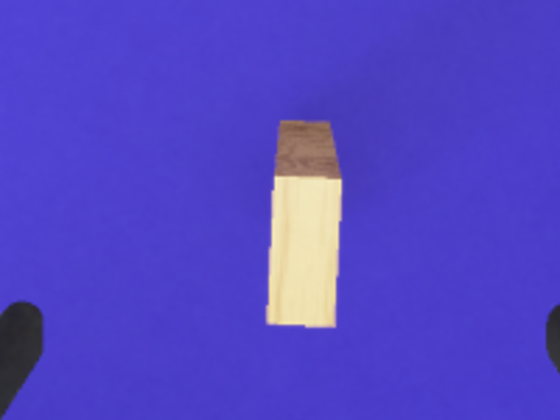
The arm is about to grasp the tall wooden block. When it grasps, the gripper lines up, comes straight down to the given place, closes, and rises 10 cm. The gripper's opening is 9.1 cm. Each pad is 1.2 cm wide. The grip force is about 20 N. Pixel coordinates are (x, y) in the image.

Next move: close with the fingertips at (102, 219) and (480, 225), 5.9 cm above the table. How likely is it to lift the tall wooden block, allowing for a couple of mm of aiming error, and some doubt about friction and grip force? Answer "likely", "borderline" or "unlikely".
likely
